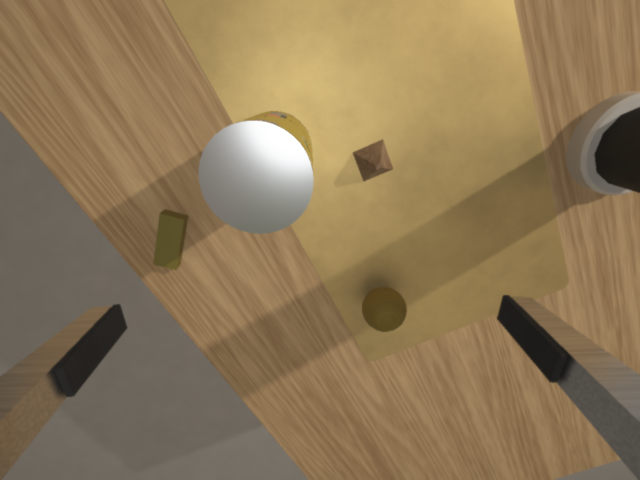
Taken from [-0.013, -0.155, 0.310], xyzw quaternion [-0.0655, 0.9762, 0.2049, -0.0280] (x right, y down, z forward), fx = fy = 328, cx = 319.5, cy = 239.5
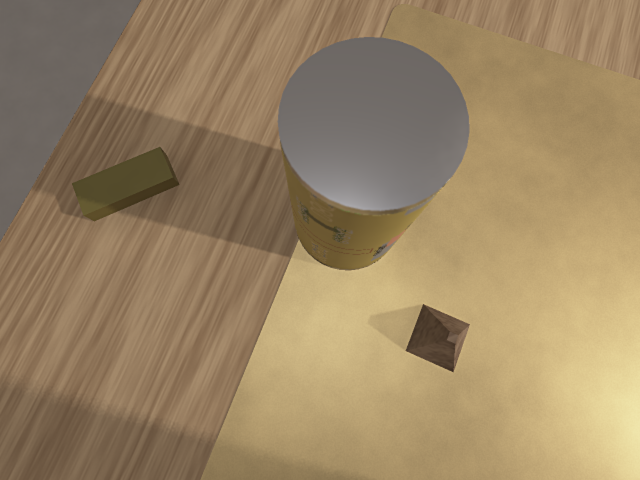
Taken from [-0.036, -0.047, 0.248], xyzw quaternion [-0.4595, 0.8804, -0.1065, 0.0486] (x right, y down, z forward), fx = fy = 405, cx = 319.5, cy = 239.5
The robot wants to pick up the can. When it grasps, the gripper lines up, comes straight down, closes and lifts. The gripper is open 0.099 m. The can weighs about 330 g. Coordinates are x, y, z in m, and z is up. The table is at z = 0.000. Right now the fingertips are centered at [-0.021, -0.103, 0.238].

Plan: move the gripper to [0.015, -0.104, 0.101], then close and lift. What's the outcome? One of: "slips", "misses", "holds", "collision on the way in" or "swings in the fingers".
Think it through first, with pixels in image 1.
Open fingertips: [177, 176] and [333, 173]
Their height above the table: 0.101 m
Way in: clear.
The fingers overlap it by 0.021 m from their tips.
Width at the pads: 0.066 m
Once gripped, the pads press on it head-on.
Weight: about 330 g
Center of mass: [268, 161], 0.001 m horizontally from the middle of where it's gripped
The pads can hold that.
Answer: holds

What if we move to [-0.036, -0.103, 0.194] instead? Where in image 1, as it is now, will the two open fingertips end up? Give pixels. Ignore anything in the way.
[224, 249] and [476, 244]
